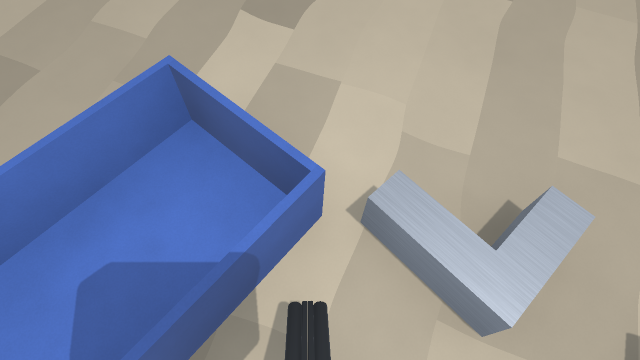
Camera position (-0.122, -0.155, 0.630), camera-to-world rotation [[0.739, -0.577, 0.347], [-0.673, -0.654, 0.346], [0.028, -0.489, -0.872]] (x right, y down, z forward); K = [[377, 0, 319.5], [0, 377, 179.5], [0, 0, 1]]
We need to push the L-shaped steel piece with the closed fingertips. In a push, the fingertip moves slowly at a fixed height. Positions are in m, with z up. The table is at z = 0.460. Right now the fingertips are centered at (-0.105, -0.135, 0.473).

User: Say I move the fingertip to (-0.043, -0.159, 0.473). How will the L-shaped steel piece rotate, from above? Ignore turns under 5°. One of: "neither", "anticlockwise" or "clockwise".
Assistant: neither

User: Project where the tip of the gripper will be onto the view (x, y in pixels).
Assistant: (449, 258)

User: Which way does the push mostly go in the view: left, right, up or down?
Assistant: right
